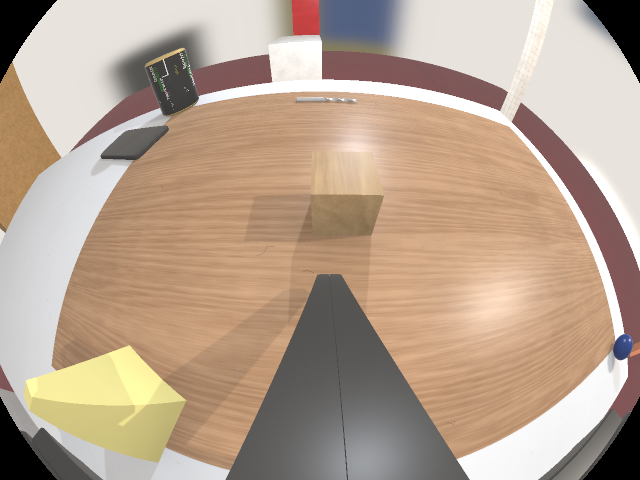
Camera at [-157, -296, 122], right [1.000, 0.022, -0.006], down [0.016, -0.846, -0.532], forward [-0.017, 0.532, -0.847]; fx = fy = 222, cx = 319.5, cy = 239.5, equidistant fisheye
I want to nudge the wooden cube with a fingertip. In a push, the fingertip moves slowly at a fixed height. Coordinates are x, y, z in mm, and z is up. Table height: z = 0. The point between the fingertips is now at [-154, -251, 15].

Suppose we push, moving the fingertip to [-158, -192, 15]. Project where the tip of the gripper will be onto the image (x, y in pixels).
[322, 193]

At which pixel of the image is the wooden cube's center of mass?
[342, 193]

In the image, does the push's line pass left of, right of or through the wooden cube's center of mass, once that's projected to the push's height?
Left of it

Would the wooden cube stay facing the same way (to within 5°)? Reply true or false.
false
